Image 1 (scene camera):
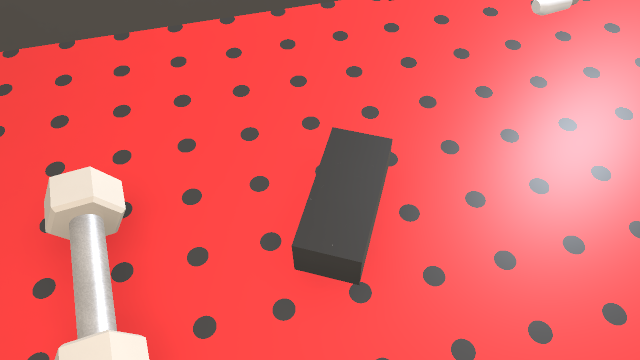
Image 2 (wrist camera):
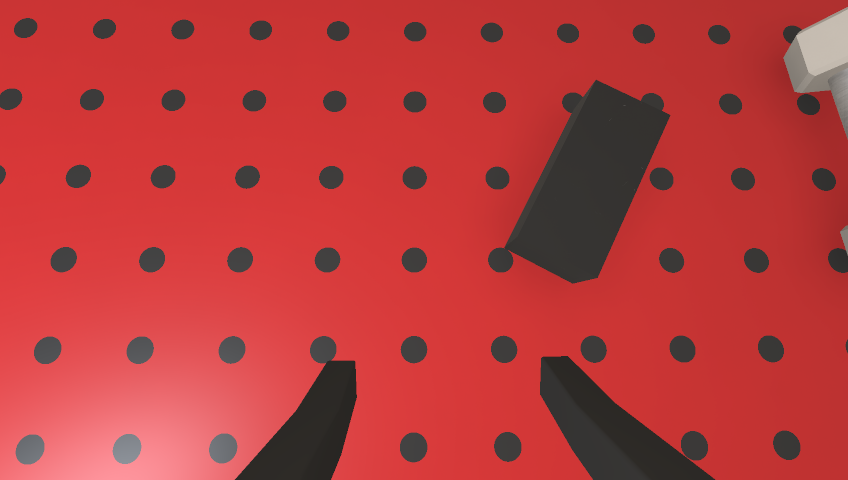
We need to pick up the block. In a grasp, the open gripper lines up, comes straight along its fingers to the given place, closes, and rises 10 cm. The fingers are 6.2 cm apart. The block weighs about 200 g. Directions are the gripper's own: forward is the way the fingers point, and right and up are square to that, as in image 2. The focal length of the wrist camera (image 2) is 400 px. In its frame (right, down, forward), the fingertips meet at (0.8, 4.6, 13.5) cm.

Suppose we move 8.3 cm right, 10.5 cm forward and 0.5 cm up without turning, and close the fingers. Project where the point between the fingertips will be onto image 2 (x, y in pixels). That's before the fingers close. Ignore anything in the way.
(573, 281)

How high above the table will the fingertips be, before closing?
2.6 cm

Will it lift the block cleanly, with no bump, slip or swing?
No.
